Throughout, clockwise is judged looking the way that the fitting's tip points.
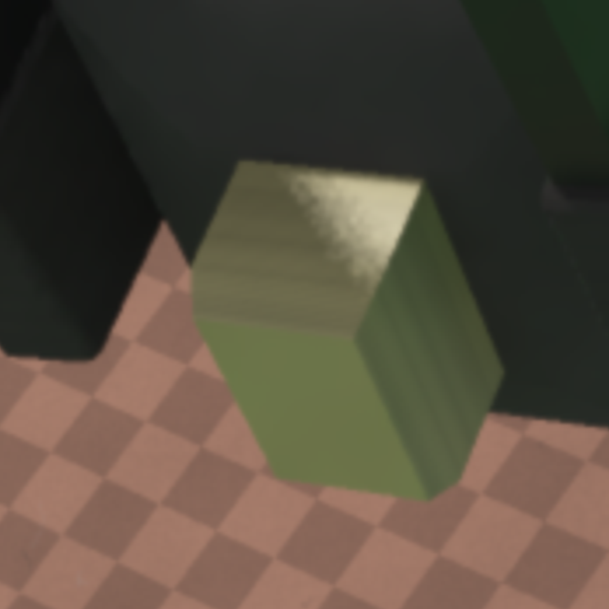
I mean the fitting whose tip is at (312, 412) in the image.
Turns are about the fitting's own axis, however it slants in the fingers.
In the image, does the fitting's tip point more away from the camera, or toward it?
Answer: toward
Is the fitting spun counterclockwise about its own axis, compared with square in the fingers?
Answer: yes
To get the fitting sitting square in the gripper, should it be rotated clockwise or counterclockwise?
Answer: clockwise
